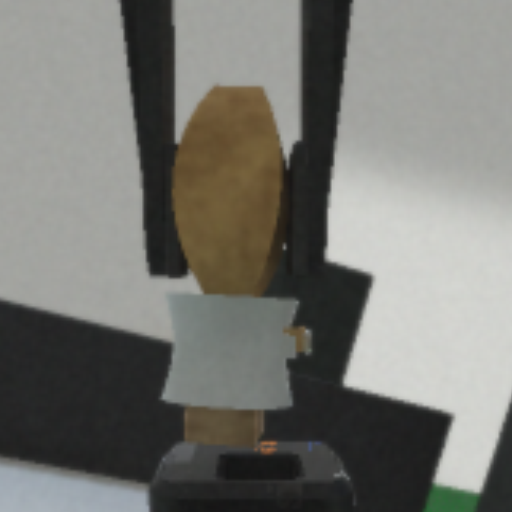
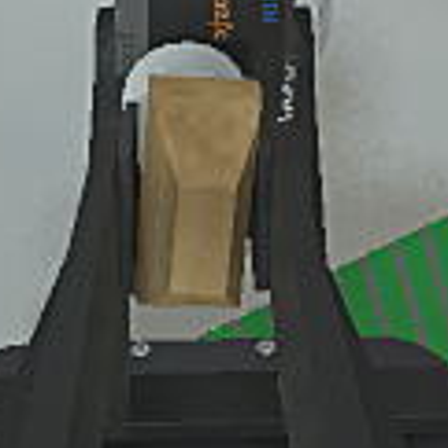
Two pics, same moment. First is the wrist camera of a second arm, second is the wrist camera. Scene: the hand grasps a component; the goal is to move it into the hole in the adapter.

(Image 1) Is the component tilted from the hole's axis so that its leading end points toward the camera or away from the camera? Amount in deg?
toward, 3°

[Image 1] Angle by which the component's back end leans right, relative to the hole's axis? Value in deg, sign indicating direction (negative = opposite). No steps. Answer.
3

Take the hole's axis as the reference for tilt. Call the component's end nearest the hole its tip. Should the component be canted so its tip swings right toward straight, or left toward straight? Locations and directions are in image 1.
Right

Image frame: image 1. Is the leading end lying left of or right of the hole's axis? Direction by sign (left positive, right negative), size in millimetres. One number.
5.8

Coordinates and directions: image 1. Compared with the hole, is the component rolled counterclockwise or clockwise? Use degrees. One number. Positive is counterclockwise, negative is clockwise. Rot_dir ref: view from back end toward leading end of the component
-5
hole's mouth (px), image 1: [259, 465]
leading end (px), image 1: [225, 438]
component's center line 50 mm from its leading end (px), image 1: [241, 131]
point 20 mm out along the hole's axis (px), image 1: [259, 347]
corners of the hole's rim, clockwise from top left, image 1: [223, 454], [295, 454], [301, 478], [219, 478]
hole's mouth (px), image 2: [213, 88]
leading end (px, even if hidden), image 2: [182, 96]
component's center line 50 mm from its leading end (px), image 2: [200, 223]
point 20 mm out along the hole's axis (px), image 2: [216, 132]
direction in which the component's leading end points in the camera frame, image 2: [-0.10, -0.25, 0.96]
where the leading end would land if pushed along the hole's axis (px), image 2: [182, 86]
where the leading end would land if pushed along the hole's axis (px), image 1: [225, 465]

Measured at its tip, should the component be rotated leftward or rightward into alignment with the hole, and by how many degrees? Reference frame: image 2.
Rightward, 3°

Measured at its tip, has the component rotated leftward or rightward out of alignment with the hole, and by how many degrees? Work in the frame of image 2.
Leftward, 3°
